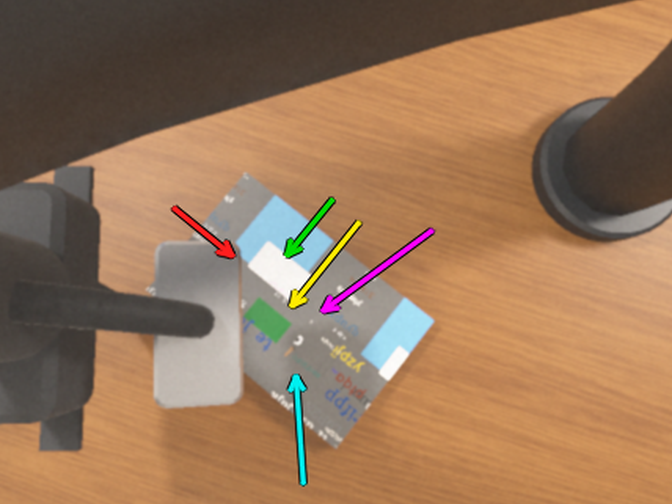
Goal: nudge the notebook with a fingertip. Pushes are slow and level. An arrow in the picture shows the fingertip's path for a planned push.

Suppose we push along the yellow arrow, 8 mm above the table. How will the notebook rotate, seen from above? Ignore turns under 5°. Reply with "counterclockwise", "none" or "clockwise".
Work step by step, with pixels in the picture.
The push goes from (358, 222) to (292, 305).
In the picture, it goes mostly down.
The center of mass is at (289, 305).
The push's line passes through the center of mass.
Pushing down, through the center of mass, slides it with almost no turn.
Answer: none
